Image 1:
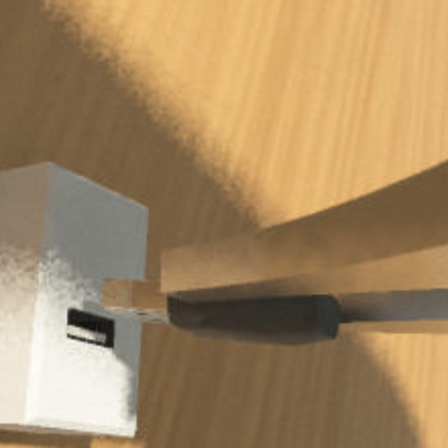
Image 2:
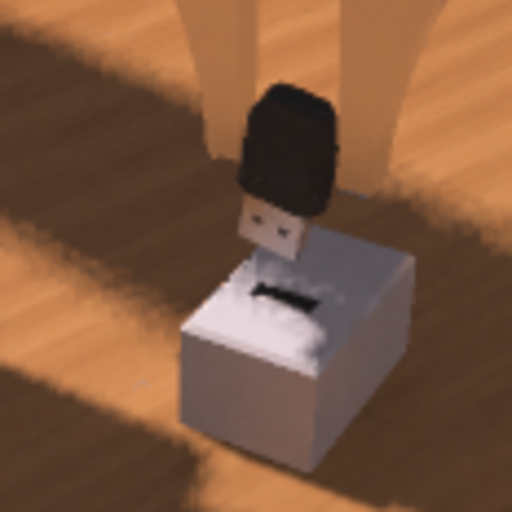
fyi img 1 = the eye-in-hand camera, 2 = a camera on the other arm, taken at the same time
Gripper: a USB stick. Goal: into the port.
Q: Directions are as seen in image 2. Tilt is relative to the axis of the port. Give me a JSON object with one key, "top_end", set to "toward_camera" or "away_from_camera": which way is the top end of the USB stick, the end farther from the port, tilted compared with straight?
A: {"top_end": "toward_camera"}
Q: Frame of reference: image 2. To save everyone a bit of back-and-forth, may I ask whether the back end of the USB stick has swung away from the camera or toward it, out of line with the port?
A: Toward
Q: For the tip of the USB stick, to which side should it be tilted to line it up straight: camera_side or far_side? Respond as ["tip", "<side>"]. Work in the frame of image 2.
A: ["tip", "camera_side"]
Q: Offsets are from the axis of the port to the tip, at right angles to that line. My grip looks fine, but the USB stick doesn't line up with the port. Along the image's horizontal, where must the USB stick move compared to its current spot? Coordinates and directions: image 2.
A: To the right of it.
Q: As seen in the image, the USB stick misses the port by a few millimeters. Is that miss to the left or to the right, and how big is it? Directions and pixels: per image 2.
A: To the left, 2.7 mm
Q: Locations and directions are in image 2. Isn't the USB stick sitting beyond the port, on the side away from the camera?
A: Yes
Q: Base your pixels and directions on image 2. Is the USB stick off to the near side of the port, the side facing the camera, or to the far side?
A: far
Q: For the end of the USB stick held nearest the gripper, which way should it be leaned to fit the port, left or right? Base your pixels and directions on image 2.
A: left
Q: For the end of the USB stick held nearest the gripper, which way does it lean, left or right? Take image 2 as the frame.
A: right
